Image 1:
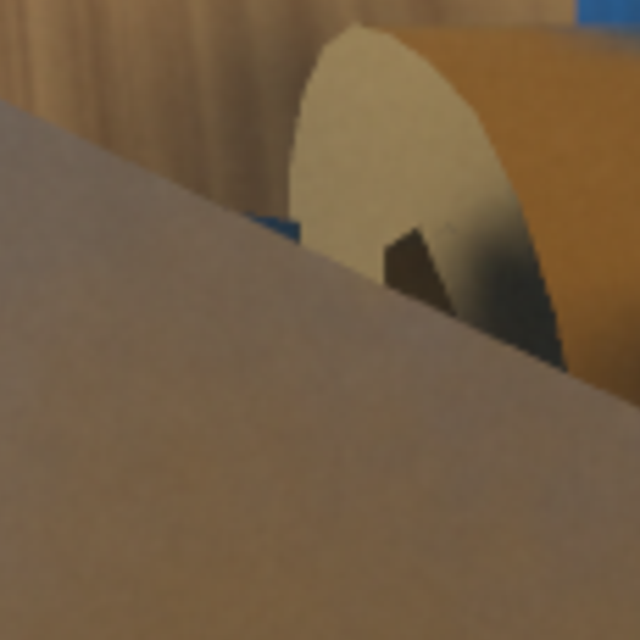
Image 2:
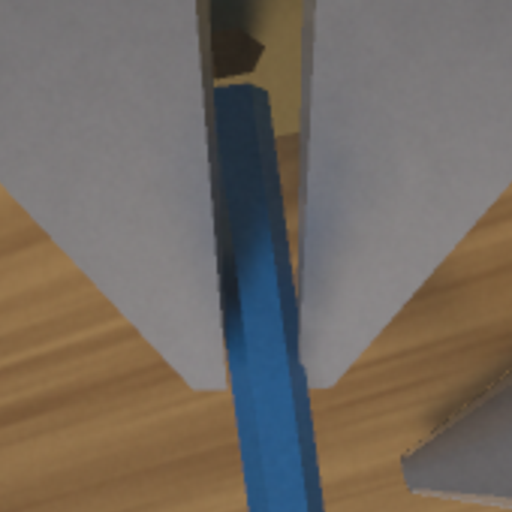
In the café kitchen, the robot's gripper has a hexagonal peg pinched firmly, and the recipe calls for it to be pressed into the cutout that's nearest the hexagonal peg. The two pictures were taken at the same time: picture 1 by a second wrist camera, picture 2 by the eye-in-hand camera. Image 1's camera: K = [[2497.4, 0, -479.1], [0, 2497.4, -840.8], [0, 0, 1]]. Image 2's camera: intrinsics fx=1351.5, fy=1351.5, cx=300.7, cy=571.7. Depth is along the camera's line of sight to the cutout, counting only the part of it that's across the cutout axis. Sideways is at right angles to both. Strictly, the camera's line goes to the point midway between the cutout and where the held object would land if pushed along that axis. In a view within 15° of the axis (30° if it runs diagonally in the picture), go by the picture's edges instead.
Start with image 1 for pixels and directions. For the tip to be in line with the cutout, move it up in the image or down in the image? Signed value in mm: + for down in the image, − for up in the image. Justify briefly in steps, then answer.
Tip at x=298, y=319, cutout at x=421, y=338
Gap along the axis ≈ 3.8 mm
Pushed straight in, it lands at x=407, y=319
Its miss has a component of 19.5 px up in the image
Scale that way ≈ 32.39 px/mm
Offset = 19.5 / 32.39 = 0.6 mm
Final answer: 0.6

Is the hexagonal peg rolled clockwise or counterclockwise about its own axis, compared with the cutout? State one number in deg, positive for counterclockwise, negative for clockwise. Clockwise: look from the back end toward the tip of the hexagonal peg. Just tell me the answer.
-11

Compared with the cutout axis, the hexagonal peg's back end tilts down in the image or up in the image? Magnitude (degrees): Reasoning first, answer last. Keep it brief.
Tip at x=298, y=319
10 mm back along its center line: x=6, y=280
If it were straight, that would be at x=11, y=320
The difference has a component of 41.5 px up in the image
At about 31.34 px/mm, that's 41.5 / 31.34 = 1.3 mm
Its back end leans asin(1.3 / 10) = 7° that way, so its tip points down in the image
Final answer: Up, 7°

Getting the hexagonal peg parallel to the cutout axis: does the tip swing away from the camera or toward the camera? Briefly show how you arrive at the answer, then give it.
If it were straight, the hexagonal peg would be seen about 72° from end-on
It's seen about 91° from end-on
Its back end leans 91 - 72 = 19° away from the camera, so its tip points toward the camera
Final answer: Away

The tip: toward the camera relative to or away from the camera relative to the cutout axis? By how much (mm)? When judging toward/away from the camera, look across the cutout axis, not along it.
Away, 1.0 mm

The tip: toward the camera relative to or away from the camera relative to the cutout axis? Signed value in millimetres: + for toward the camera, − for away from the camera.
-1.0
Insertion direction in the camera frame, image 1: [1.00, 0.01, 0.03]
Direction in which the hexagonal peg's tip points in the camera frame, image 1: [0.95, -0.01, -0.32]
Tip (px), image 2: x=230, y=96
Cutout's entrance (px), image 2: x=227, y=54
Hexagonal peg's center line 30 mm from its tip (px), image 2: x=273, y=410
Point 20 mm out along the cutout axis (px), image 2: x=243, y=236
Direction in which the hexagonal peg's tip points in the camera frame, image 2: [-0.13, -0.99, -0.03]
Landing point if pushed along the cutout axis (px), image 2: x=227, y=62
